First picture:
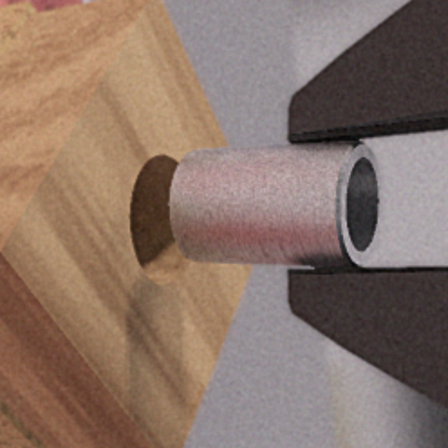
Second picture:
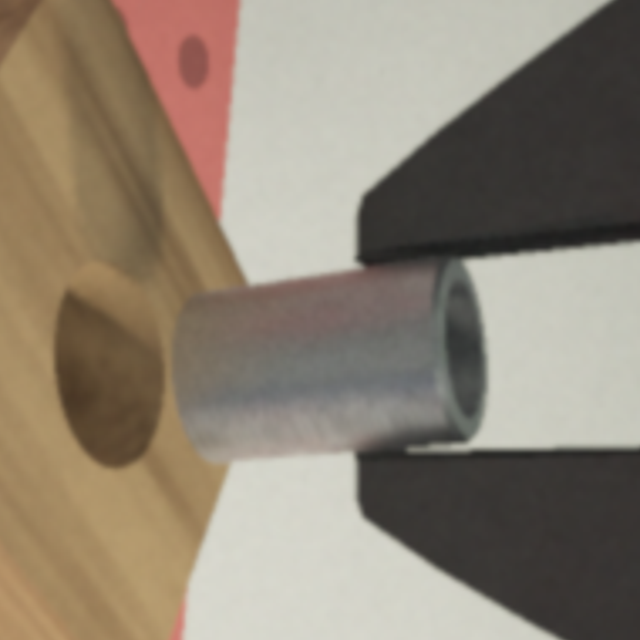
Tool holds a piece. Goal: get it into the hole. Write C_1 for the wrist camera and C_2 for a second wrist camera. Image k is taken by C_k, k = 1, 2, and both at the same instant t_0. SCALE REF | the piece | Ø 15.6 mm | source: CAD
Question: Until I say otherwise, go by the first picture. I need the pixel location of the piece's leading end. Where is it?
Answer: (199, 206)

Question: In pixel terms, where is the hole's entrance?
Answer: (165, 220)

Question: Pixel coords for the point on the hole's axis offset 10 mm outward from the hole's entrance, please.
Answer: (226, 218)

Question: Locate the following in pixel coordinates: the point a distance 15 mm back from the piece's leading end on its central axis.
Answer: (301, 205)

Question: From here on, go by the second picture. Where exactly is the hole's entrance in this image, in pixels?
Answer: (113, 365)

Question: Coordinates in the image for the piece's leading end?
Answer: (211, 377)

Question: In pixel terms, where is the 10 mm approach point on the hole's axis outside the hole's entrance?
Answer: (209, 356)

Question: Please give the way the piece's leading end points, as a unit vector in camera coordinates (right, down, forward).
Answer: [-0.86, 0.06, 0.51]

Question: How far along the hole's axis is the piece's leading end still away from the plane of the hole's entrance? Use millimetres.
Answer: 8 mm

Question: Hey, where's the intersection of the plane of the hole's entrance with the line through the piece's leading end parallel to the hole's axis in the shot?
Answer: (136, 383)

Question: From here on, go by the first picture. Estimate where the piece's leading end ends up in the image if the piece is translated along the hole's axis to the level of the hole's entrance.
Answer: (150, 208)

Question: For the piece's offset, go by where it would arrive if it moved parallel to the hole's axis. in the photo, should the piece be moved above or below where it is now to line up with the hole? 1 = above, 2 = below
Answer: 2

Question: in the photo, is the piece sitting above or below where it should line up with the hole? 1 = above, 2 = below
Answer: 1

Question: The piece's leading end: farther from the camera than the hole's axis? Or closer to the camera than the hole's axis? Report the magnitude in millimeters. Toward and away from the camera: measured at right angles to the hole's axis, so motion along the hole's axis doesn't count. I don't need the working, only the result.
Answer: 4 mm closer

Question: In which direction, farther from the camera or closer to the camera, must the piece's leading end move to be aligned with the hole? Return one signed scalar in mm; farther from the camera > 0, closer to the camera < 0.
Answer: 4

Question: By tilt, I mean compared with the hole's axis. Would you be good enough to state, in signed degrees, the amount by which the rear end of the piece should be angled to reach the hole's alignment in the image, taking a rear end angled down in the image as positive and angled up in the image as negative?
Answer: -2°

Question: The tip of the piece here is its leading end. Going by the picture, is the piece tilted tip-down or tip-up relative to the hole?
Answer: tip-up

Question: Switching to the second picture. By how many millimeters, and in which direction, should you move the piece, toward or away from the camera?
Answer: 4 mm toward the camera

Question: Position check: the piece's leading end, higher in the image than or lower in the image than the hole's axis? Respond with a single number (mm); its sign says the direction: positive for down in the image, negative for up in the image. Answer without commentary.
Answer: 2

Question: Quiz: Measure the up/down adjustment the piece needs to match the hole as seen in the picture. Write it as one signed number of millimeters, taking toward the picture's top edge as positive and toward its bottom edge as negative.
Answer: +2 mm
